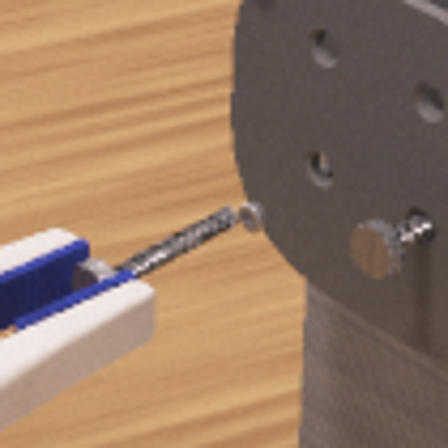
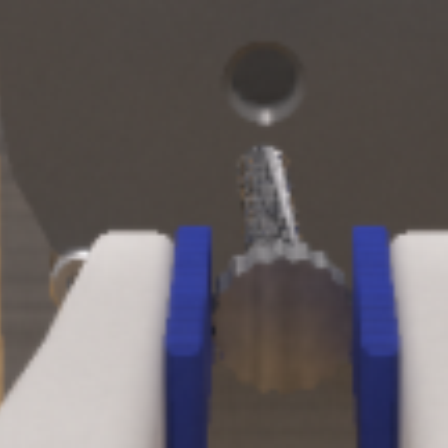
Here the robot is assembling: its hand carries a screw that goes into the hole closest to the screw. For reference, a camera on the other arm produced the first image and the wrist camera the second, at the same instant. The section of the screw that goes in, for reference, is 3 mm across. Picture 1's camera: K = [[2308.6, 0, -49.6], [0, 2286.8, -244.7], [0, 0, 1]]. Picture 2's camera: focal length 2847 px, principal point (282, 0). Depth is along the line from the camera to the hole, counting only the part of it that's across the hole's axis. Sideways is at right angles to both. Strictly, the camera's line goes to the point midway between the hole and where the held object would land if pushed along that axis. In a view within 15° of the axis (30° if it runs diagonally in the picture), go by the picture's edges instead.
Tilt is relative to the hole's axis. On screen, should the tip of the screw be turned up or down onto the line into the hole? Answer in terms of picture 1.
down
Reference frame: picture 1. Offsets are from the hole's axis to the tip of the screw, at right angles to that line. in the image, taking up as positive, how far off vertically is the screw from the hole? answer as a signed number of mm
-0.8 mm
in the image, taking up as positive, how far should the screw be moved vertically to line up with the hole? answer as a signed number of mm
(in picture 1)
+0.8 mm
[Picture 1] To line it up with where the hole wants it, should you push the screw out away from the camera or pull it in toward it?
Pull in
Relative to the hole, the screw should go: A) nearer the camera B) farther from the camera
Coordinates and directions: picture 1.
A
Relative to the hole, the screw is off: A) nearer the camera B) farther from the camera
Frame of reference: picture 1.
B
